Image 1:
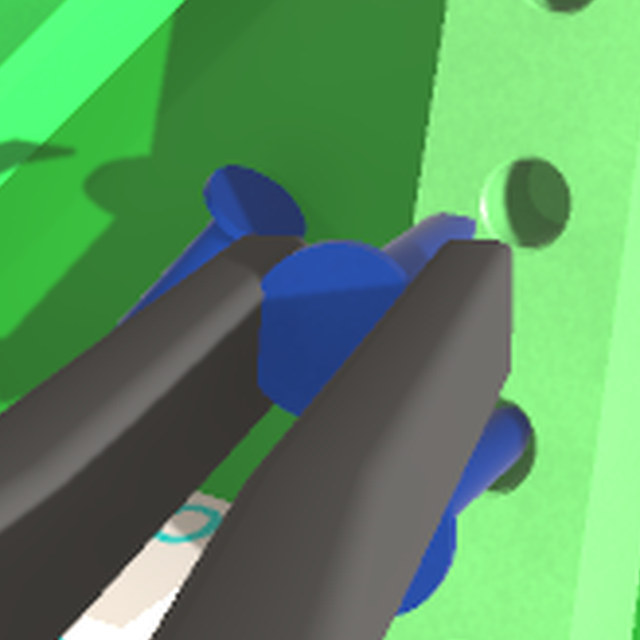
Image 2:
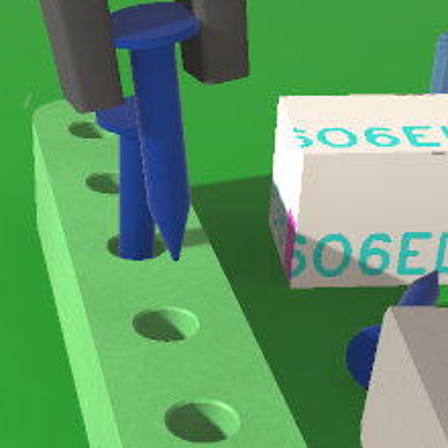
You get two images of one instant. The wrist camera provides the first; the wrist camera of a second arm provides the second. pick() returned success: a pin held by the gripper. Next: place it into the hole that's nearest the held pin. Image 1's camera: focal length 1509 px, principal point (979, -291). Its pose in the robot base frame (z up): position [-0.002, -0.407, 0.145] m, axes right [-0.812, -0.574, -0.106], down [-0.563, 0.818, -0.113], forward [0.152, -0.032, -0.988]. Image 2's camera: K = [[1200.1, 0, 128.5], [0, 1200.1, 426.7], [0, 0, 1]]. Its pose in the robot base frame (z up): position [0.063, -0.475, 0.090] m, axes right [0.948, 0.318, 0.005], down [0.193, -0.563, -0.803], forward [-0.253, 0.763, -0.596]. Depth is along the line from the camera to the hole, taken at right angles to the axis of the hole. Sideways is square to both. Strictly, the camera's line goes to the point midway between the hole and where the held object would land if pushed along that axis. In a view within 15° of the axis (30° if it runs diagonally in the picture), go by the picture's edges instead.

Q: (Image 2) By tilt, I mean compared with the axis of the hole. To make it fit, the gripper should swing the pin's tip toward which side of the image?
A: Left

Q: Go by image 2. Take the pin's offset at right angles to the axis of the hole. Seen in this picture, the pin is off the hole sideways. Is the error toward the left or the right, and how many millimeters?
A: Toward the right, 1.0 mm

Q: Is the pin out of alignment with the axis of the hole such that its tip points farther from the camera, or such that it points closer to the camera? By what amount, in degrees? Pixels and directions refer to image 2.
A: Farther, 1.4 deg

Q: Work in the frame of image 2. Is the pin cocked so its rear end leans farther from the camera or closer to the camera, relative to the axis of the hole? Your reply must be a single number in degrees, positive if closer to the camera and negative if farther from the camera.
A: +1.4
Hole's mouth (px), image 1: (525, 203)
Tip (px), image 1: (471, 222)
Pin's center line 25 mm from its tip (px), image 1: (354, 312)
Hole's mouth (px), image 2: (165, 323)
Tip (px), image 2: (176, 259)
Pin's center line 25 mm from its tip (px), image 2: (153, 57)
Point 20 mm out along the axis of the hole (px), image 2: (170, 174)
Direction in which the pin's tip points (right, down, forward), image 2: [0.12, 0.79, 0.61]
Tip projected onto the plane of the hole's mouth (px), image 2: (174, 323)
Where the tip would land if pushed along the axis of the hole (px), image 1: (515, 200)

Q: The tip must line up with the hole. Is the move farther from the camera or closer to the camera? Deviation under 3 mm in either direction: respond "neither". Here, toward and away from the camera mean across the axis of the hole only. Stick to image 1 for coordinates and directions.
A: neither

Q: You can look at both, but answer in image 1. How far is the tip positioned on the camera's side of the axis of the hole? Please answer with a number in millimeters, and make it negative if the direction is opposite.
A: -0.7
